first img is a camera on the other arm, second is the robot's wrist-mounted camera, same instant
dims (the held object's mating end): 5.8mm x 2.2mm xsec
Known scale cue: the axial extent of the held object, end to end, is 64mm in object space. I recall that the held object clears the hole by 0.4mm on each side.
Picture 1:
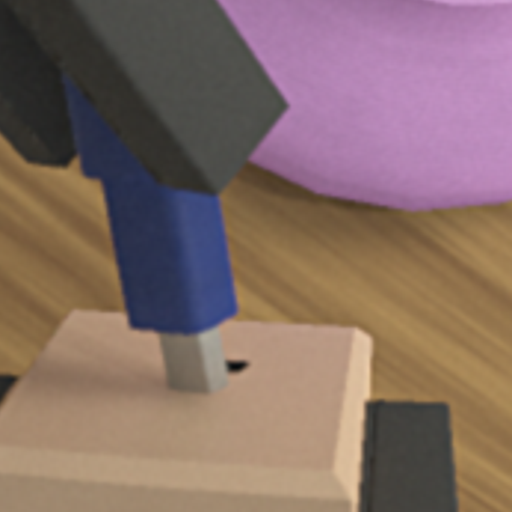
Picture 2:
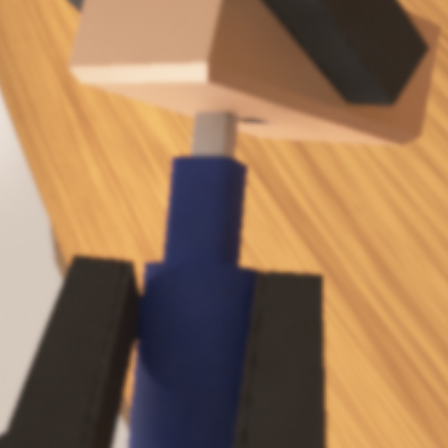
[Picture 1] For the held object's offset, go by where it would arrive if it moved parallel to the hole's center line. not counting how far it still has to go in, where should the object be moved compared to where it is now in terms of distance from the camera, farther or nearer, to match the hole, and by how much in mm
farther, 6 mm
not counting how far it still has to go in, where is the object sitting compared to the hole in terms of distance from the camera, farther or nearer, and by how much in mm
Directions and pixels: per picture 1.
nearer, 6 mm
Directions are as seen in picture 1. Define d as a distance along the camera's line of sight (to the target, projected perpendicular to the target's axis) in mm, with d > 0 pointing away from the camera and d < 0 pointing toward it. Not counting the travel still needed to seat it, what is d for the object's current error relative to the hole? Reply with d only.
-6
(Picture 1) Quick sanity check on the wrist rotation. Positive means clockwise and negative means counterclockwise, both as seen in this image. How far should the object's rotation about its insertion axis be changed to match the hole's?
-28°
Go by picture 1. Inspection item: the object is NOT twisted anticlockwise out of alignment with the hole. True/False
True
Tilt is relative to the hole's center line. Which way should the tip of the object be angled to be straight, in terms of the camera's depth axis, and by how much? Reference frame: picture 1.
Away from the camera, 2°
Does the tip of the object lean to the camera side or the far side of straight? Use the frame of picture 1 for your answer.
It leans to the camera side, by 2°.
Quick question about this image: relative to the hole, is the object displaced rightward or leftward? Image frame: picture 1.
It's displaced leftward.
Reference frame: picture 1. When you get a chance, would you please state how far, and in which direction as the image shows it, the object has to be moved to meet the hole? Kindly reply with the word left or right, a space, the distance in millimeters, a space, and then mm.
right 1 mm
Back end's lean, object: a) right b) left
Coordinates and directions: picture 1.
b
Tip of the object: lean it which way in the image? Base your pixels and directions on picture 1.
Left
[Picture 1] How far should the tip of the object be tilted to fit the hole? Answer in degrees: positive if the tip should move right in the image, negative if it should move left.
-10°
